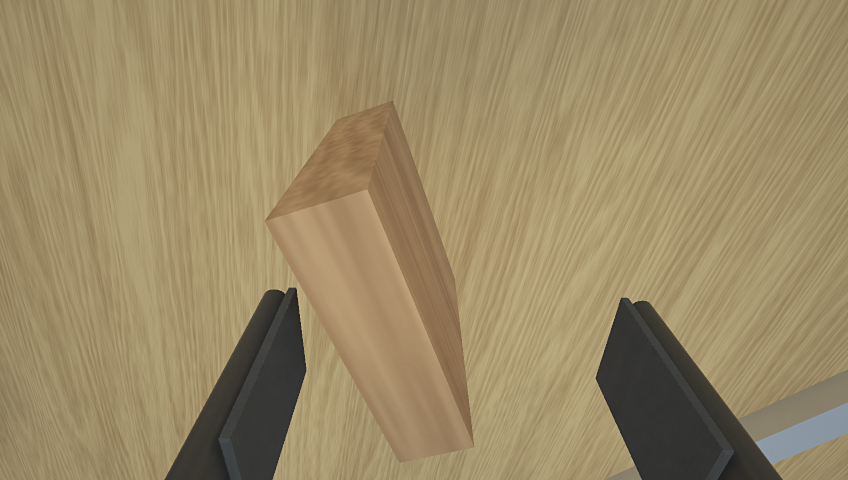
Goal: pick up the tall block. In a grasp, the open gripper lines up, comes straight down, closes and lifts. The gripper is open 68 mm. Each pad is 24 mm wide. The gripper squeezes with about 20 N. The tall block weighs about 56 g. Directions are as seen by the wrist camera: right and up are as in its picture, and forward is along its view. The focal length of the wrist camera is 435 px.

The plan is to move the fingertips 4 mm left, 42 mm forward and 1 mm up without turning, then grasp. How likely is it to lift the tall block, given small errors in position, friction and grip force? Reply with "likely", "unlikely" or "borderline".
likely
